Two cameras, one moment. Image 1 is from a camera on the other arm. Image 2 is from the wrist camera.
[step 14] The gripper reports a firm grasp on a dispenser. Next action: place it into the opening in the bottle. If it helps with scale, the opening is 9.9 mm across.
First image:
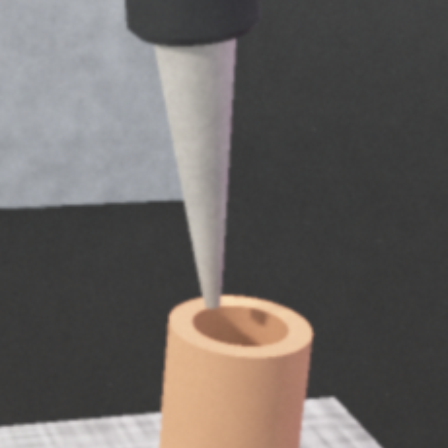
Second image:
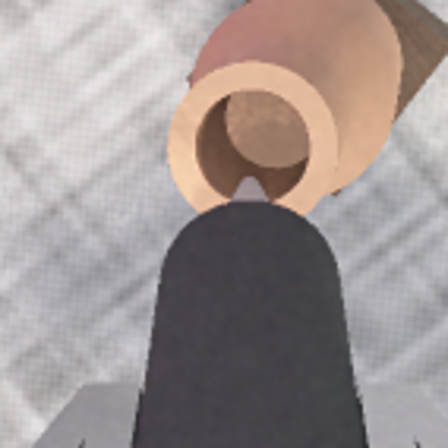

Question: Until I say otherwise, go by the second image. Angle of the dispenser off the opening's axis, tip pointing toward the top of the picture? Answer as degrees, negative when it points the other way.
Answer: 7
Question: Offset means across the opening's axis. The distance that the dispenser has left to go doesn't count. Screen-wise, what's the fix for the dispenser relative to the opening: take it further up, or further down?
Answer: Take it further up on the screen.
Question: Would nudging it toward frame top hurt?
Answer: No
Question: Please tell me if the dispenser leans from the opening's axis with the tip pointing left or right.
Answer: left
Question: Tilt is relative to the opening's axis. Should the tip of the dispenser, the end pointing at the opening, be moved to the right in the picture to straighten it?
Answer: Yes
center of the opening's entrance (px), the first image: (240, 325)
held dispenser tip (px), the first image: (212, 305)
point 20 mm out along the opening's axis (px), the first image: (258, 139)
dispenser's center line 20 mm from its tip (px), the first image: (200, 120)
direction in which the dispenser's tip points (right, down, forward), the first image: [0.09, 0.95, 0.31]
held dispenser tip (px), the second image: (249, 185)
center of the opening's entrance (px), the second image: (252, 147)
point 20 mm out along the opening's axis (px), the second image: (232, 172)
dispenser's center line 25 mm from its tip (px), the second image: (249, 268)
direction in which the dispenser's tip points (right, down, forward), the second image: [0.00, -0.14, 0.99]
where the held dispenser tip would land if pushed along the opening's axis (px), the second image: (251, 183)
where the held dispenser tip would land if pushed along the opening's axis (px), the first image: (211, 318)
